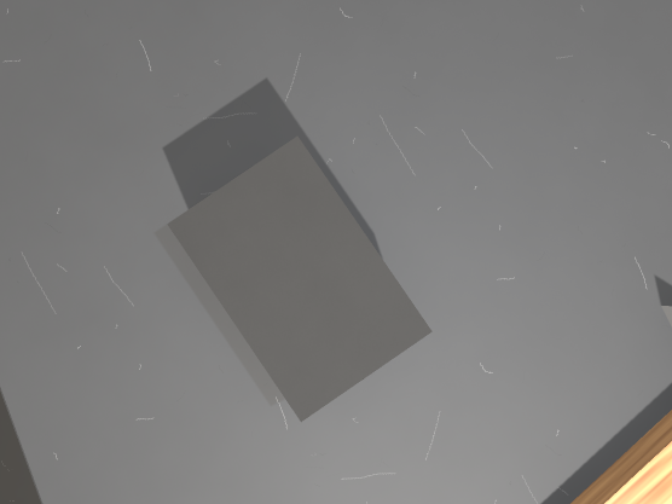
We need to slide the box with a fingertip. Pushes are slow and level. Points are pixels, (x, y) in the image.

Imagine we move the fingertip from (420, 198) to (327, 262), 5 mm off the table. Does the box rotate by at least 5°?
No
